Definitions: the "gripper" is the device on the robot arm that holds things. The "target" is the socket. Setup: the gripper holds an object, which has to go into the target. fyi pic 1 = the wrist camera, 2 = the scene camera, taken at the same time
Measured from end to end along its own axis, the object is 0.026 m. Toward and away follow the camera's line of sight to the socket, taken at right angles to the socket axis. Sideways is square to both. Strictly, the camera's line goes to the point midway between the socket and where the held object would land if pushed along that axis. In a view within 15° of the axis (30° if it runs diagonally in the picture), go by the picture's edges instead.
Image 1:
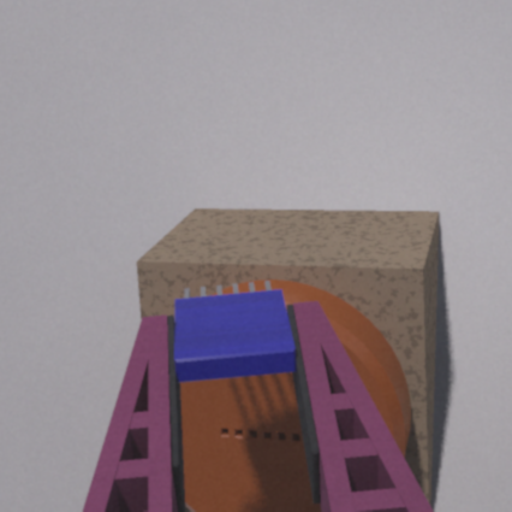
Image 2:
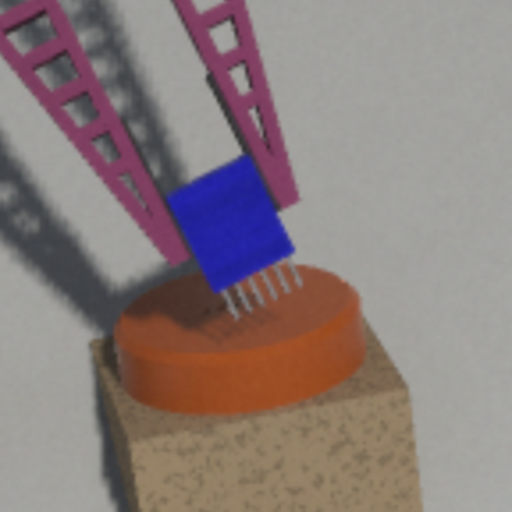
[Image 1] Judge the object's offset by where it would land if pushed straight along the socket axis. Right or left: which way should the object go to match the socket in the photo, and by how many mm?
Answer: Right, 17.3 mm
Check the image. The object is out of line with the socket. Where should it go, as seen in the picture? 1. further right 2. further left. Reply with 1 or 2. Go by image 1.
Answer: 1
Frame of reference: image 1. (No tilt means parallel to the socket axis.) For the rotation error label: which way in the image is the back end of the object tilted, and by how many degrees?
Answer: Right, 17°
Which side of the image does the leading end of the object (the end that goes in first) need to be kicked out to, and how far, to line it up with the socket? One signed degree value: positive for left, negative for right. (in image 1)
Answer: -17°
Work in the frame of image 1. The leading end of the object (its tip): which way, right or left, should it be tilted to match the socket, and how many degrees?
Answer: Right, 17°
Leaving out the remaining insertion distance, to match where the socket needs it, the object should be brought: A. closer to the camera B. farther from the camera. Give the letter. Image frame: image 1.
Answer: B
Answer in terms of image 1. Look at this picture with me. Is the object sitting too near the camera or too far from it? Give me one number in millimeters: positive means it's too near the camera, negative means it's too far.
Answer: +25.9 mm
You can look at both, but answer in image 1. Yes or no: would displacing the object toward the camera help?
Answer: No
